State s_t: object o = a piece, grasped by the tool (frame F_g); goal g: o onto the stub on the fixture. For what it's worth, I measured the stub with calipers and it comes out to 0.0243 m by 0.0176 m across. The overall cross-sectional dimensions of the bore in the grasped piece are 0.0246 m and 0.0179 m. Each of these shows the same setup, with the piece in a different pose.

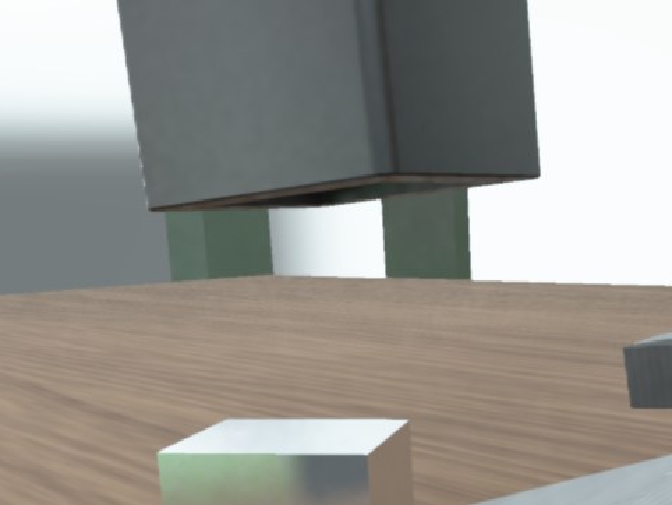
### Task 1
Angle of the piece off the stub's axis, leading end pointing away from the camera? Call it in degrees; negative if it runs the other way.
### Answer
-2

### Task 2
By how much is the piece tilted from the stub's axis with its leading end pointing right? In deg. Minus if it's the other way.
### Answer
3
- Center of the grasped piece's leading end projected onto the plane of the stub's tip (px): [363, 436]
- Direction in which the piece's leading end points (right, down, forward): [0.09, 0.98, 0.18]

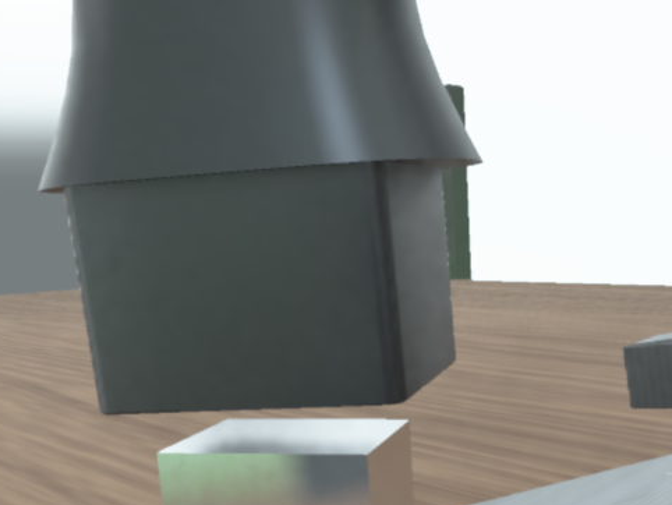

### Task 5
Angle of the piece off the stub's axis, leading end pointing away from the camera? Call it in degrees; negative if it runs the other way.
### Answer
0

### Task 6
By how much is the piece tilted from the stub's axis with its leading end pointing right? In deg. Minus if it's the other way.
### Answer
2
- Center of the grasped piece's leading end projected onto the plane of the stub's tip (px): [296, 431]
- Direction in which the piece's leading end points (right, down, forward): [0.07, 0.97, 0.22]

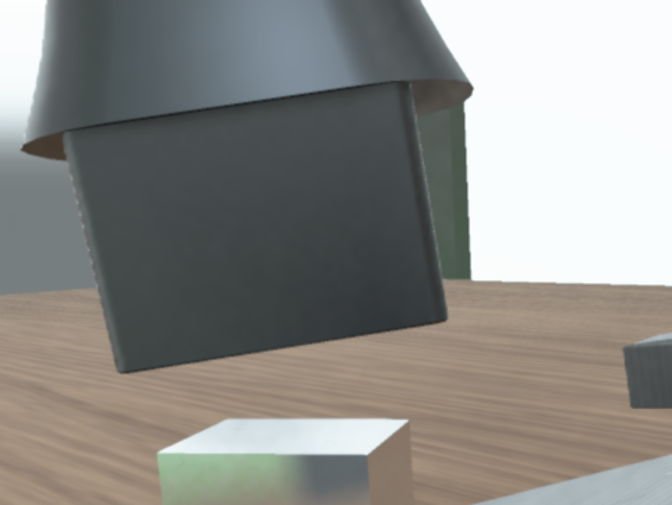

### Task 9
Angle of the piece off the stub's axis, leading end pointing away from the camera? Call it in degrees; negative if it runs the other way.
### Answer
-2

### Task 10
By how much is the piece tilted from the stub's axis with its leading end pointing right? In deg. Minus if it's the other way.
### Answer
6
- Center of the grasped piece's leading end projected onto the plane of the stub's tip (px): [307, 432]
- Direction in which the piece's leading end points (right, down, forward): [0.15, 0.97, 0.19]
